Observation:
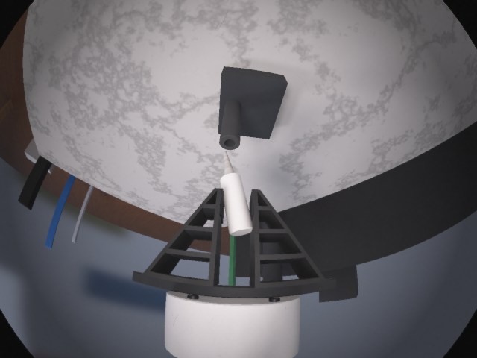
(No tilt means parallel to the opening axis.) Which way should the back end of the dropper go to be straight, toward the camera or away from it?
Away from the camera, by 2°.

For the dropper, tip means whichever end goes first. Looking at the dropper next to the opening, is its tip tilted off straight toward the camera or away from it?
Its tip is tilted off away from the camera.

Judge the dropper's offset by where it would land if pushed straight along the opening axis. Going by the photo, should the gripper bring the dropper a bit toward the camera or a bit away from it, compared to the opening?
A bit toward the camera, 2.3 mm.

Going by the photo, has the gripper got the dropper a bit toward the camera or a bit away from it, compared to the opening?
A bit away from the camera, 2.3 mm.

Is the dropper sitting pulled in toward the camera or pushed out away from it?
Pushed out away from the camera, 2.3 mm.

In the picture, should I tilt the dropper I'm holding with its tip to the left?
No

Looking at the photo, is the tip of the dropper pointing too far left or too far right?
It's pointing too far left.

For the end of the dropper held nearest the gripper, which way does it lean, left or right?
right

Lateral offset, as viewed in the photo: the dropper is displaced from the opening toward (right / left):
Left

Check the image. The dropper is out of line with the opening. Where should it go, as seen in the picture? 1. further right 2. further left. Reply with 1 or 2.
1
